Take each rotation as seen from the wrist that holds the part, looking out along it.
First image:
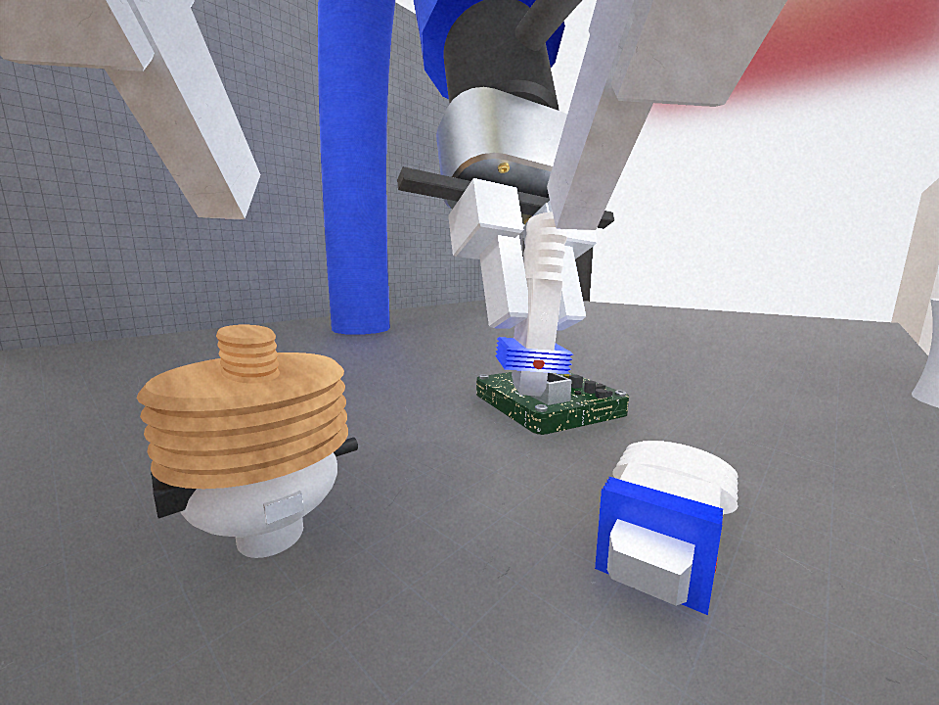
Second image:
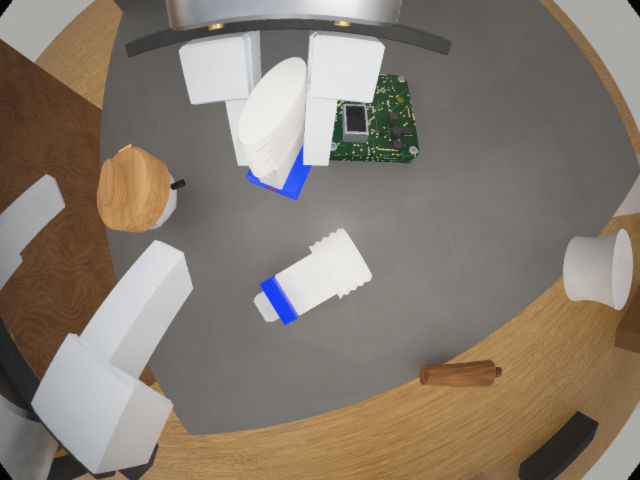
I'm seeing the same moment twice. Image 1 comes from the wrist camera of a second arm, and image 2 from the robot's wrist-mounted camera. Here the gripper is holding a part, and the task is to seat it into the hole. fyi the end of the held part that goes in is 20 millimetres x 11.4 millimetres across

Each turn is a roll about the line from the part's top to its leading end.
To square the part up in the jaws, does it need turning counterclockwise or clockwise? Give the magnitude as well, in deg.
Counterclockwise, 22°
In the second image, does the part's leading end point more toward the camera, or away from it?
Away
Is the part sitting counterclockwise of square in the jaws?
No
